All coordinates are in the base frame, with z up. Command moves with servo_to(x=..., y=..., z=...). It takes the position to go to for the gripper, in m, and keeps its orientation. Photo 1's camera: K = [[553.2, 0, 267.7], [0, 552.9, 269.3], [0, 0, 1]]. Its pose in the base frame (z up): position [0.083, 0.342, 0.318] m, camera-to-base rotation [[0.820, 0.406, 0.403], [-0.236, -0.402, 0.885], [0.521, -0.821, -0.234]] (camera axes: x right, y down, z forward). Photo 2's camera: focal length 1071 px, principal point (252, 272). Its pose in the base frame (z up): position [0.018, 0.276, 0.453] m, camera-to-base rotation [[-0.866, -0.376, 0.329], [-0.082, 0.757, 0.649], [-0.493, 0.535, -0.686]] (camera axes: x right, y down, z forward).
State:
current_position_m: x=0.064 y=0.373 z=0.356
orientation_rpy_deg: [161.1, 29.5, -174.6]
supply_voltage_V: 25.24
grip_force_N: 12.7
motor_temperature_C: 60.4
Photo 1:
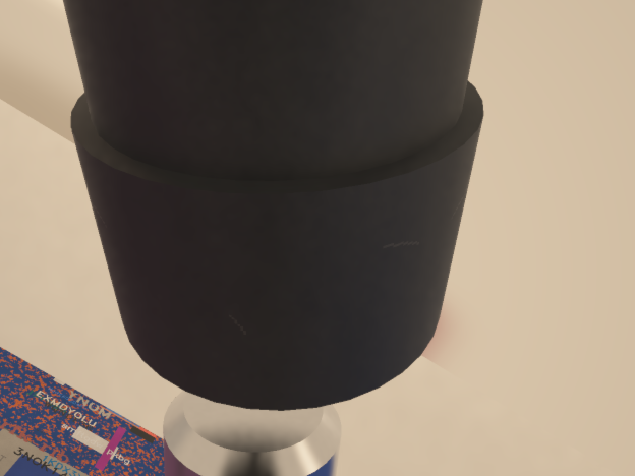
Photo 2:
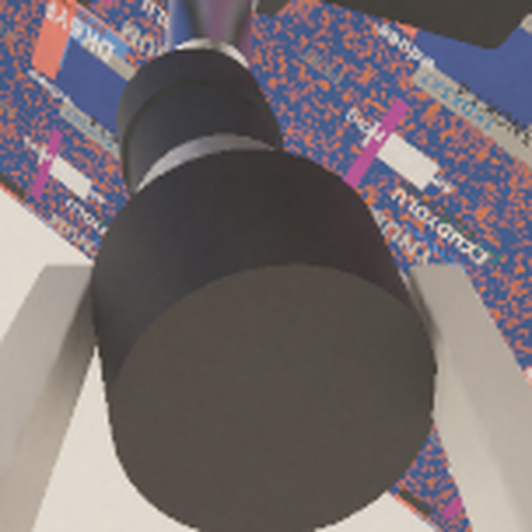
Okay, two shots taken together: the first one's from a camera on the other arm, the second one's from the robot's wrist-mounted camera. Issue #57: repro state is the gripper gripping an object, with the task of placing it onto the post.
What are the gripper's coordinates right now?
x=0.064 y=0.373 z=0.356
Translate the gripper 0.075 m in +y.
servo_to(x=0.064, y=0.448, z=0.356)
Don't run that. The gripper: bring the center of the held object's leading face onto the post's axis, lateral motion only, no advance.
servo_to(x=0.062, y=0.373, z=0.355)
